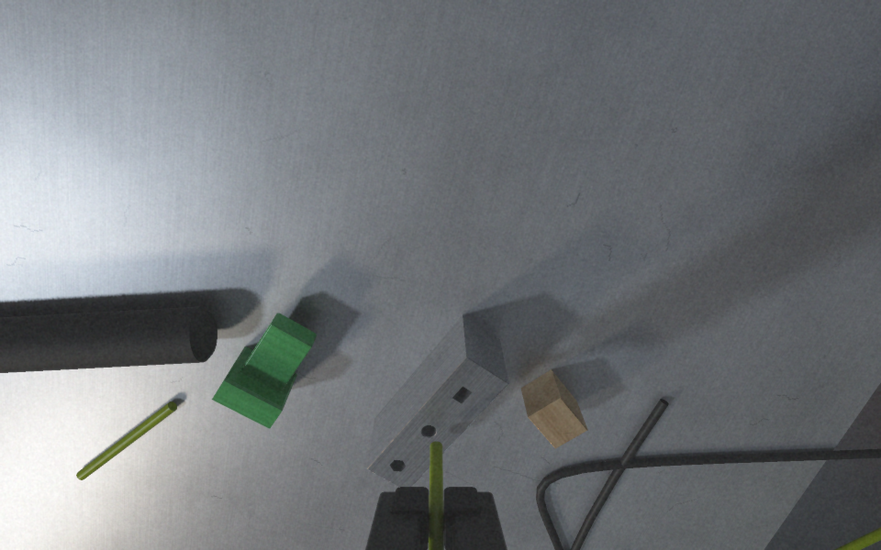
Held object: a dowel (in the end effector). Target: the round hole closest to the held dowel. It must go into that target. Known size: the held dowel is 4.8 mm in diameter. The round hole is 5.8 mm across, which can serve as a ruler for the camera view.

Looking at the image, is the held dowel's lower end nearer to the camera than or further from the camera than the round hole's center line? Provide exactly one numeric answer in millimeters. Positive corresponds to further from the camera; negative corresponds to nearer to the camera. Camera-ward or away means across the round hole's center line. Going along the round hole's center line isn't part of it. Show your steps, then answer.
Tip at (436, 446), round hole at (428, 431)
Gap along the axis ≈ 7.2 mm
Pushed straight in, it lands at (436, 433)
Its miss has a component of 2.0 px further from the camera
Scale that way ≈ 2.02 px/mm
Offset = 2.0 / 2.02 = 1.0 mm
Answer: 1.0

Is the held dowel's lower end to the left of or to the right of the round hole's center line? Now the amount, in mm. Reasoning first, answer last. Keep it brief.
Tip at (436, 446), round hole at (428, 431)
Gap along the axis ≈ 7.2 mm
Pushed straight in, it lands at (436, 433)
Its miss has a component of 7.4 px to the right
Scale that way ≈ 2.53 px/mm
Offset = 7.4 / 2.53 = 2.9 mm
Answer: 2.9 mm right

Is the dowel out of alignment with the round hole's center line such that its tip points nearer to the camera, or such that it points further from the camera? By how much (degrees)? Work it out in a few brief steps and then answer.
Tip at (436, 446)
30 mm back along its center line: (436, 507)
If it were straight, that would be at (436, 508)
The difference has a component of 0.3 px nearer to the camera
At about 2.23 px/mm, that's 0.3 / 2.23 = 0.1 mm
Its back end leans asin(0.1 / 30) = 0° that way
Answer: 0°
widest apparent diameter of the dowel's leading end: 13 px
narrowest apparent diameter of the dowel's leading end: 10 px
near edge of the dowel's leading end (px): (436, 441)
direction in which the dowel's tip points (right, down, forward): [0.00, -0.40, 0.92]
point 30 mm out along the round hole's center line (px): (427, 489)
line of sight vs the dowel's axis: 41°
